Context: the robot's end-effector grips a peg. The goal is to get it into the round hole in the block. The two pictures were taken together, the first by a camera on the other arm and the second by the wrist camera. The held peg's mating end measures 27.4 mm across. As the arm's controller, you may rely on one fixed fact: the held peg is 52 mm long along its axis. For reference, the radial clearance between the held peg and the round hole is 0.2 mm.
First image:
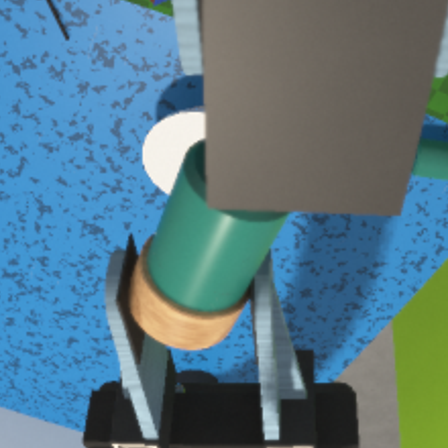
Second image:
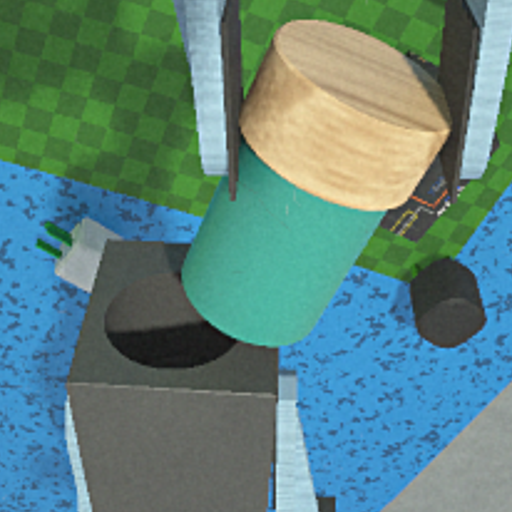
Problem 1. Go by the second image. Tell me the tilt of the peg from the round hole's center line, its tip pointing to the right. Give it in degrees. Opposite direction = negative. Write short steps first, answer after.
Tip at [247, 297]
50 mm back along its center line: [364, 80]
If it were straight, that would be at [260, 55]
The difference has a component of 104.7 px to the right
At about 6.5 px/mm, that's 104.7 / 6.5 = 16.1 mm
Its tail end leans asin(16.1 / 50) = 19° that way, so its tip points to the left
So: -19
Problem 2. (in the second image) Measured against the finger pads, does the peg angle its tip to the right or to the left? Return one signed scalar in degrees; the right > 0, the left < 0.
-23
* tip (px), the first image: [244, 170]
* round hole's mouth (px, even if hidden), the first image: [308, 153]
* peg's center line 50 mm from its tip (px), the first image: [183, 299]
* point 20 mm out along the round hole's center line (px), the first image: [301, 218]
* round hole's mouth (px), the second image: [174, 317]
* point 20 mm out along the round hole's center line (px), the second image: [171, 236]
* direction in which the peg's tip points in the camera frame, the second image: [-0.40, 0.61, 0.69]
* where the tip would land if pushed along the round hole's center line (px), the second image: [246, 320]
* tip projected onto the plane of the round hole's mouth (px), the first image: [244, 149]
